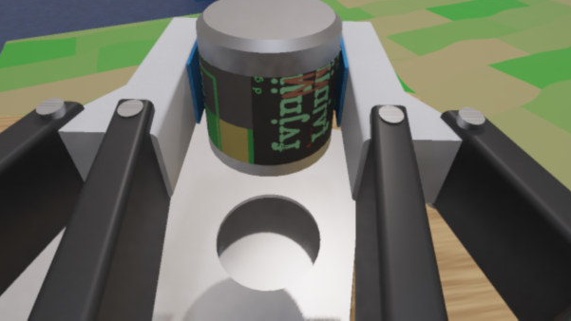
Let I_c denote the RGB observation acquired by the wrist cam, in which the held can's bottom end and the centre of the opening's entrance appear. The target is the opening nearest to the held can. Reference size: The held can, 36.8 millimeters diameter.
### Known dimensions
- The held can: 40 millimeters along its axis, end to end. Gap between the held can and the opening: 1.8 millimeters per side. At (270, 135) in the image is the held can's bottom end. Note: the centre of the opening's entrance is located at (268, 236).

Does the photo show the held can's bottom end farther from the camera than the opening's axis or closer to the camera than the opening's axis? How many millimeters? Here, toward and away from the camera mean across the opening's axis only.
closer, 4 mm
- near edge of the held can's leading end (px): (270, 176)
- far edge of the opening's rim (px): (268, 194)
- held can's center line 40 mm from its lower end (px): (269, 12)
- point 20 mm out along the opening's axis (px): (268, 201)
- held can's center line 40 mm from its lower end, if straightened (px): (269, 12)
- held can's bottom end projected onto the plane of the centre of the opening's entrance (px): (271, 244)
